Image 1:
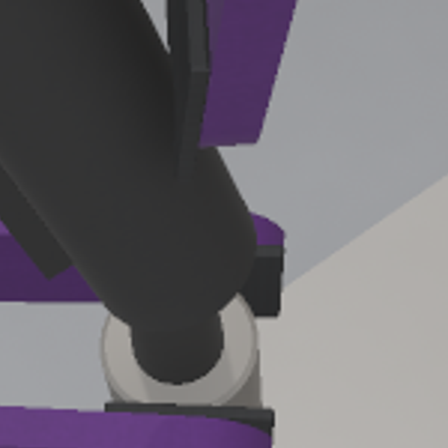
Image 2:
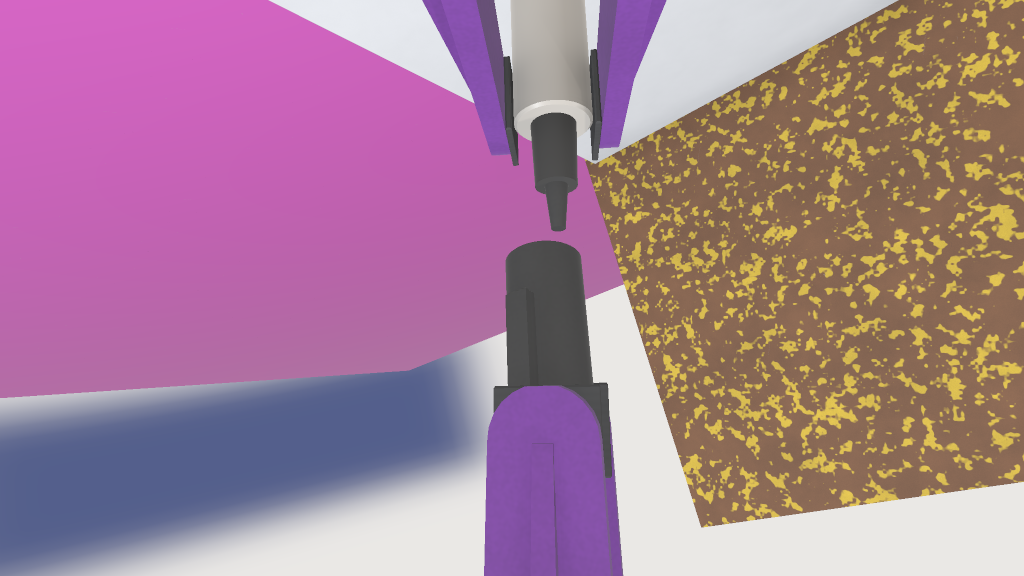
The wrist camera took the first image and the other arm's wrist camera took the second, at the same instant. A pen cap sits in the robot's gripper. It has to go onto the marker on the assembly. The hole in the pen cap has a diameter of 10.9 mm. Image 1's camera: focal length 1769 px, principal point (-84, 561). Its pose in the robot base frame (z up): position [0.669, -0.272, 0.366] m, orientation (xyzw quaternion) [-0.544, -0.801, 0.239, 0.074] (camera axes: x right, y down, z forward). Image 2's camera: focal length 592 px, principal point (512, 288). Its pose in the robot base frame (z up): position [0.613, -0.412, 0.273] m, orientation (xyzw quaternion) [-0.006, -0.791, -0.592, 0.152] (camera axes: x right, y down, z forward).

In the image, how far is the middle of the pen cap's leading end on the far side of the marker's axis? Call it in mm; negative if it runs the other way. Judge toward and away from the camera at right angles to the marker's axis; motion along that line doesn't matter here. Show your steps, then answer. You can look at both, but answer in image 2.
Image 2: leading end at (543, 260), marker at (558, 228)
Image 1: leading end at (173, 254), marker at (161, 247)
Let g be the gap along the axis, d the offset away from image 2's camera, and s the offset to the right in image 2
s ≈ -3.3 mm
In image 2 it looks 5.9 mm out along the axis: 0.93 g + 0.37 d + 0.01 s = 5.9
In image 1 it looks 0.9 mm across the axis (right is positive): 0.97 d + 0.24 s = 0.9
Solving: g = 5.7 mm, d = 1.7 mm
Final answer: 1.7
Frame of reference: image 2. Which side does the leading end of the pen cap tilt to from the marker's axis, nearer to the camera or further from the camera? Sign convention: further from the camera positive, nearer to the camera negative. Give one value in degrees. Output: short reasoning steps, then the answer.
If it were straight, the pen cap would be seen about 71° from end-on
It's seen about 60° from end-on
Its back end leans 71 - 60 = 11° nearer to the camera, so its leading end points further from the camera
Final answer: 11
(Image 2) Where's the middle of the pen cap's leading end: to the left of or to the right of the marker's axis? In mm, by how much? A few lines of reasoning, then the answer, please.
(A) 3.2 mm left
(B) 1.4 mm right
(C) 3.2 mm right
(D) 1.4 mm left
Leading end at (543, 260), marker at (558, 228)
Gap along the axis ≈ 5.7 mm
Pushed straight on, it lands at (542, 232)
Its miss has a component of 16.6 px to the left
Scale that way ≈ 5.12 px/mm
Offset = 16.6 / 5.12 = 3.2 mm
Final answer: A
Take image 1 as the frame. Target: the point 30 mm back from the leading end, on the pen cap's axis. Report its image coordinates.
(60, 73)
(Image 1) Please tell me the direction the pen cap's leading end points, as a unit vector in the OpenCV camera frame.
[0.40, 0.29, 0.87]
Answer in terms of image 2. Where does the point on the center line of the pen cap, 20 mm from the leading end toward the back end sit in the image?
(549, 356)
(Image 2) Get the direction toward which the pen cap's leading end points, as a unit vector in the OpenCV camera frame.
[-0.03, -0.88, 0.47]
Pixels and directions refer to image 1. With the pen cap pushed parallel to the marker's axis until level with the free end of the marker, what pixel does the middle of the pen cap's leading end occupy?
(177, 281)
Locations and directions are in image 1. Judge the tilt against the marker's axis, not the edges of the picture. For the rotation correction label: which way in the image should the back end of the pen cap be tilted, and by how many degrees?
Right, 11°
